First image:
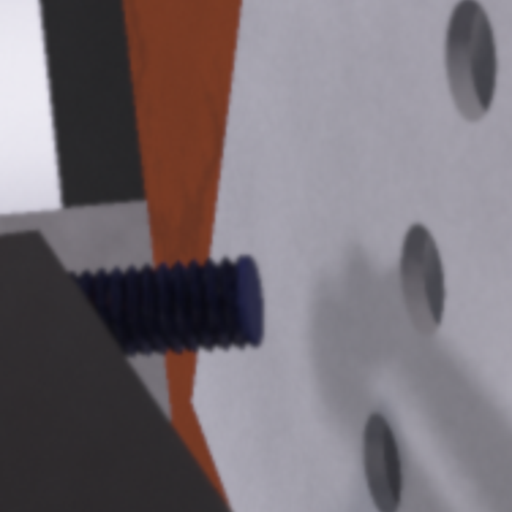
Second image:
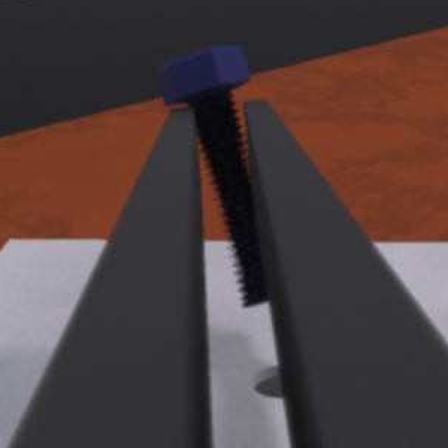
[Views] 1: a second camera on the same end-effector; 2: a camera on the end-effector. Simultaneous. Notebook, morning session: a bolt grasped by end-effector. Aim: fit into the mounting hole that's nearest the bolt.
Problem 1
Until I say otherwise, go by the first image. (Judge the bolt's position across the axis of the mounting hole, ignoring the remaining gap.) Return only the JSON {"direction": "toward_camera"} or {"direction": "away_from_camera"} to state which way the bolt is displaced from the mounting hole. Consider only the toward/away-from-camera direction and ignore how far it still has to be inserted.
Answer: {"direction": "away_from_camera"}
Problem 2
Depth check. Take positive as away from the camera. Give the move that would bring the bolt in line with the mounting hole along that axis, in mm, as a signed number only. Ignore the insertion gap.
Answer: -2.6
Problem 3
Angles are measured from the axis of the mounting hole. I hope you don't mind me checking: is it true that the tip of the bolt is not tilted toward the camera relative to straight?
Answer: No
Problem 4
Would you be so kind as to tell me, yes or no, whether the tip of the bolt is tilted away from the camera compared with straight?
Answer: No
